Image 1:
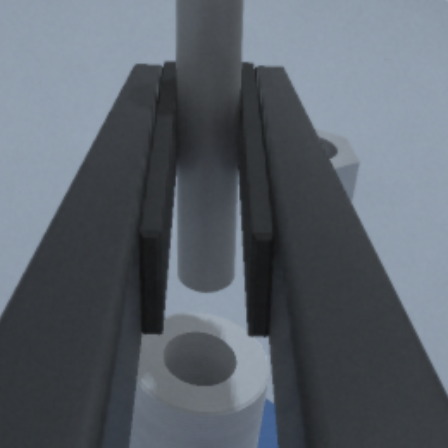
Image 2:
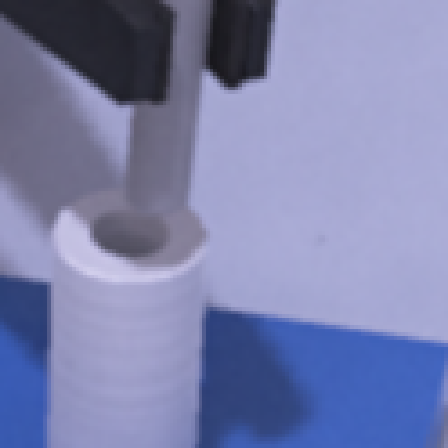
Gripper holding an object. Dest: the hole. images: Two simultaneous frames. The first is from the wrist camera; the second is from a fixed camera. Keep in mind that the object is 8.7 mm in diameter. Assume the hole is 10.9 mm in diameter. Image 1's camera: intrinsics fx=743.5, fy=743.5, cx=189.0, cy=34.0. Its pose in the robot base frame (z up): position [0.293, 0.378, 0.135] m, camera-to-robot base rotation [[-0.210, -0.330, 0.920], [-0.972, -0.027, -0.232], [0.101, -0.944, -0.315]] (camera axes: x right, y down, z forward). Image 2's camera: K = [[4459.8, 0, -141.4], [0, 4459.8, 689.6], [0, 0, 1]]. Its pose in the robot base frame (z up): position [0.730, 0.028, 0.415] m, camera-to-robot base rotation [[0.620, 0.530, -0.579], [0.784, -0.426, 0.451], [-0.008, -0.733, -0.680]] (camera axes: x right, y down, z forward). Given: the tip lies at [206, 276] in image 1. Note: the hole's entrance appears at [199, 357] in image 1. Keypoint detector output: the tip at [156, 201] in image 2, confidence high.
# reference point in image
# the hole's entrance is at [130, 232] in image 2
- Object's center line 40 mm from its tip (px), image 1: [209, 31]
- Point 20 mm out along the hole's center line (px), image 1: [215, 241]
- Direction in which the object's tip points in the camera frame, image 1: [0.00, 0.93, 0.38]
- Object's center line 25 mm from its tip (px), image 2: [174, 32]
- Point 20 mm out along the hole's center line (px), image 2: [135, 109]
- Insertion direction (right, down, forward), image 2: [0.01, 0.73, 0.68]
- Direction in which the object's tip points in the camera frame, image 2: [-0.05, 0.80, 0.60]
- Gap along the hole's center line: 9.4 mm
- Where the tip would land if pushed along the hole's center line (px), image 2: [153, 259]
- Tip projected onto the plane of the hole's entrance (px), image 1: [199, 327]
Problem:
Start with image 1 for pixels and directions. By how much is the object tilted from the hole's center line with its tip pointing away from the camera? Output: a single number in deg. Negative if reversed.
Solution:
4.3
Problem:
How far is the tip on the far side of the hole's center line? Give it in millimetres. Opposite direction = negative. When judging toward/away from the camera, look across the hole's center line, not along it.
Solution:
6.4
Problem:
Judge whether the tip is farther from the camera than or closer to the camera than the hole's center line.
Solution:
Farther
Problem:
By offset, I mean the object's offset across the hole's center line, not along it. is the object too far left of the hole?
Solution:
yes
